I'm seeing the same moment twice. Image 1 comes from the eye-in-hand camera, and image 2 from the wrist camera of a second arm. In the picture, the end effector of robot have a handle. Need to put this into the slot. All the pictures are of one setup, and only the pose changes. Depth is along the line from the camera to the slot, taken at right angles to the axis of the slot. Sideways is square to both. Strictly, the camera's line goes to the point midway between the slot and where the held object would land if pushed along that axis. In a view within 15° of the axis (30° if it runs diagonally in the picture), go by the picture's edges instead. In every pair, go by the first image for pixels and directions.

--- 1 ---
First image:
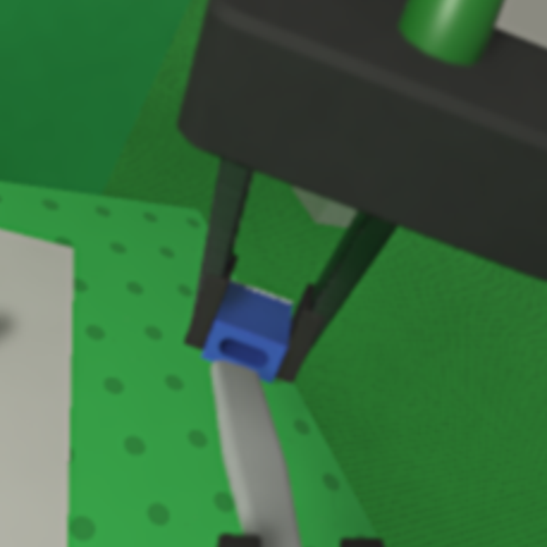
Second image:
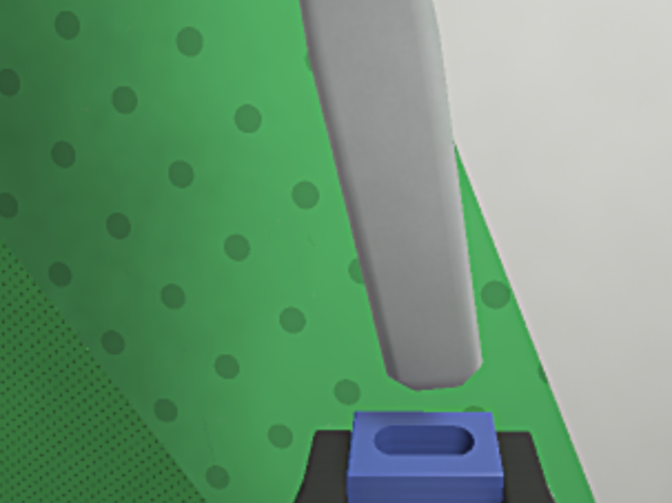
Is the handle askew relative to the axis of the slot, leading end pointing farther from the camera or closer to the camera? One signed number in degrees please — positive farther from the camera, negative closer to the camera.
9
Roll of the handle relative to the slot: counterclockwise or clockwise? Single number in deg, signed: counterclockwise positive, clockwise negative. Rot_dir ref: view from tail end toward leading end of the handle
-1
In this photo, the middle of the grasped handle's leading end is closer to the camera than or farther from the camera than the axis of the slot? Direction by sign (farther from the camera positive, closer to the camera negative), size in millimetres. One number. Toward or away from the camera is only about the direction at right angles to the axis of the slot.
-0.7
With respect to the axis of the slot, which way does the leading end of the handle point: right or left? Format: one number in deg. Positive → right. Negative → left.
-10
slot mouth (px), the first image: (243,352)
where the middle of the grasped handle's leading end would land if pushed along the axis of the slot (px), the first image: (238,349)
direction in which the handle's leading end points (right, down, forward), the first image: [-0.13, -0.23, 0.96]

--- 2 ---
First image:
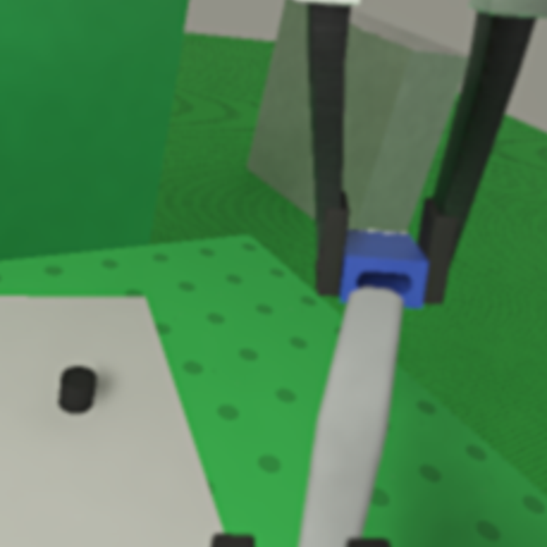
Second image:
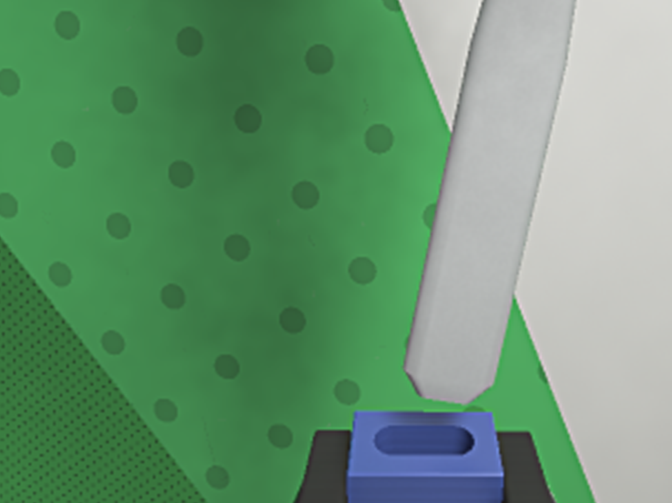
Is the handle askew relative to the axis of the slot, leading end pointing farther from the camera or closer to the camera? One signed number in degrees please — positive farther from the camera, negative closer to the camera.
-7
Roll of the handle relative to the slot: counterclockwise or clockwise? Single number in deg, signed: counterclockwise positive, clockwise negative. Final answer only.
3
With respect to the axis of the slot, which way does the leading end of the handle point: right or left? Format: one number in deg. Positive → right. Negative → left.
16
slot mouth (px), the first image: (384,282)
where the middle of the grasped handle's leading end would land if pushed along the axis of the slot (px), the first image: (373,284)
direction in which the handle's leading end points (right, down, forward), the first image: [0.24, -0.48, 0.84]
